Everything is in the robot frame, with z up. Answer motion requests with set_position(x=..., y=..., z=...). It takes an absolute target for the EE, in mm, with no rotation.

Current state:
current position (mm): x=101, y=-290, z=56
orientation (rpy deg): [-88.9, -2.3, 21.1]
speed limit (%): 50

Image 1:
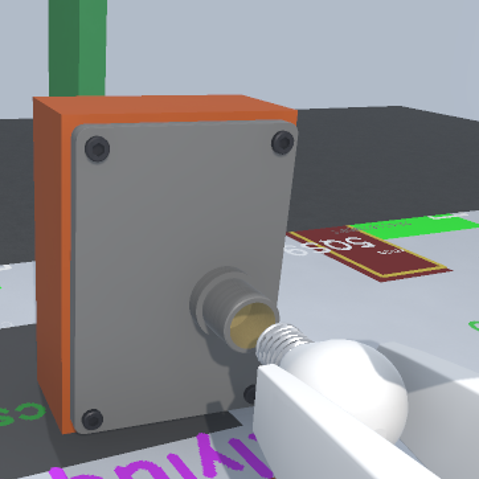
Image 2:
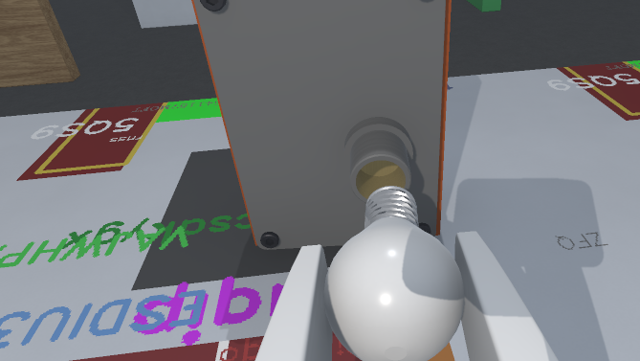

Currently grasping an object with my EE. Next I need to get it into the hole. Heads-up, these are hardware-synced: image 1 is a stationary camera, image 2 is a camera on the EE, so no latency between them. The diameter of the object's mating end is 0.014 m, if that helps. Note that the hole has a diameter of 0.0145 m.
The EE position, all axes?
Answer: x=101, y=-290, z=56
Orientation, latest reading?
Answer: [-88.9, -2.3, 21.1]
